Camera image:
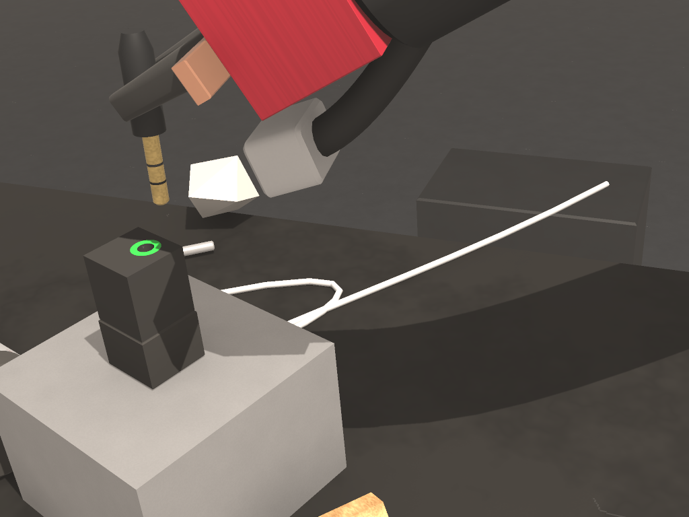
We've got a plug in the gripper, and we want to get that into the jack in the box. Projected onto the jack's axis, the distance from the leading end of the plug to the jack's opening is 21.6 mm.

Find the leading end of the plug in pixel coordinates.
(161, 202)

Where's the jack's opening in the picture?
(145, 247)

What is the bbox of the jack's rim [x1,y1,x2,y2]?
[137, 243, 154, 252]

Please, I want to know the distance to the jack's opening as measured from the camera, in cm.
39.1 cm

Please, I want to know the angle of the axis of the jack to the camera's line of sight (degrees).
61°

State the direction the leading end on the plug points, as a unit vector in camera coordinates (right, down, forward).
[0.06, 0.88, 0.47]

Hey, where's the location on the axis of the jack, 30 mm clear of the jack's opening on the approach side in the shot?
(131, 182)

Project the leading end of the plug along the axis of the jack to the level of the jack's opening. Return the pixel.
(171, 249)

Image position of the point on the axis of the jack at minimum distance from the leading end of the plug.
(135, 201)

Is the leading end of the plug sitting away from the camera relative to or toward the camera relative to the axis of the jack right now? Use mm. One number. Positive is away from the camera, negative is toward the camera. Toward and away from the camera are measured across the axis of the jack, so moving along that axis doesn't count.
-5.7

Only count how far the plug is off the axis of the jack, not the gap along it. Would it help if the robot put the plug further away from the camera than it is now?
Yes

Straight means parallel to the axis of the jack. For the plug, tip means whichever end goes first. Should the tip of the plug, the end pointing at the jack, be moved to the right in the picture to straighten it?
Yes

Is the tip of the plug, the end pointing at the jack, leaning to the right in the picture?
No

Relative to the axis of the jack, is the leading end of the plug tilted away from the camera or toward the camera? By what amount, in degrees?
toward, 3°
